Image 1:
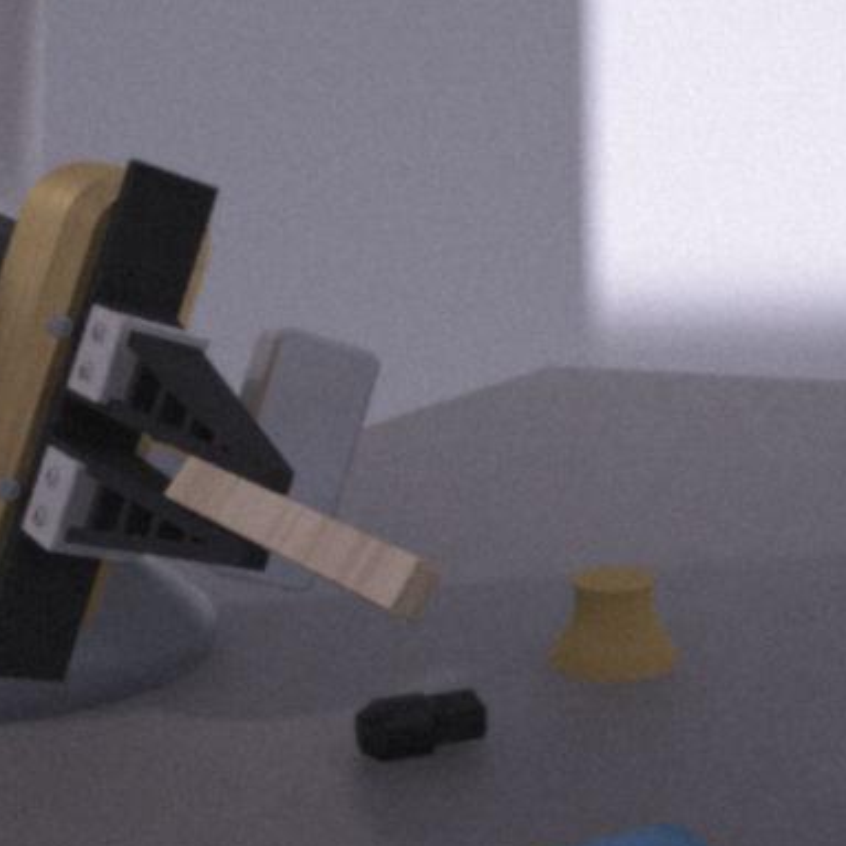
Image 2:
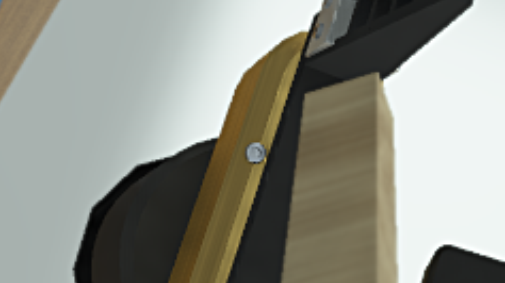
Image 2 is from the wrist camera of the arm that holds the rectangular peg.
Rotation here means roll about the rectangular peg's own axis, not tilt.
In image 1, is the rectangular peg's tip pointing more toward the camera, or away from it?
Toward
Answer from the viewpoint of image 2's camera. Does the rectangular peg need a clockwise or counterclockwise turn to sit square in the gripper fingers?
Clockwise
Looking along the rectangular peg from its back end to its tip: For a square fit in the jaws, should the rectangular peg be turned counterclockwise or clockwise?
Clockwise
